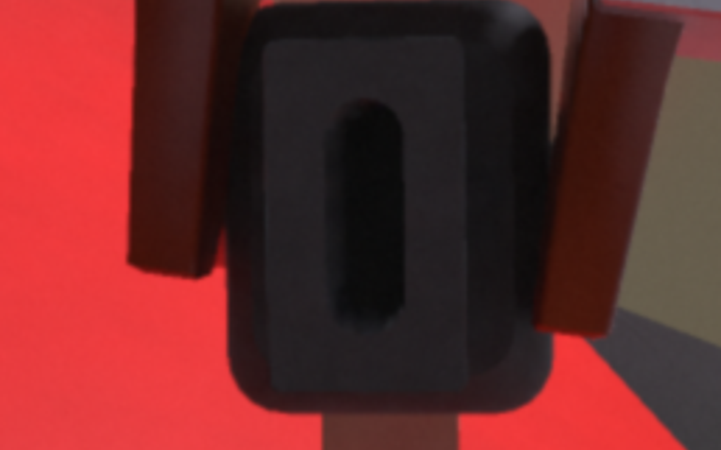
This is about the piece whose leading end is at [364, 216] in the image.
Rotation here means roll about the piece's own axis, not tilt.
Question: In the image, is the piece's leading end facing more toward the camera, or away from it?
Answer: Toward
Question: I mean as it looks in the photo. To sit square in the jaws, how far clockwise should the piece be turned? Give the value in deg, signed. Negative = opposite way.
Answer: 9
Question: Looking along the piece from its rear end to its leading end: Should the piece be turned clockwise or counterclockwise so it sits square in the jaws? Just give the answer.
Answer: Counterclockwise
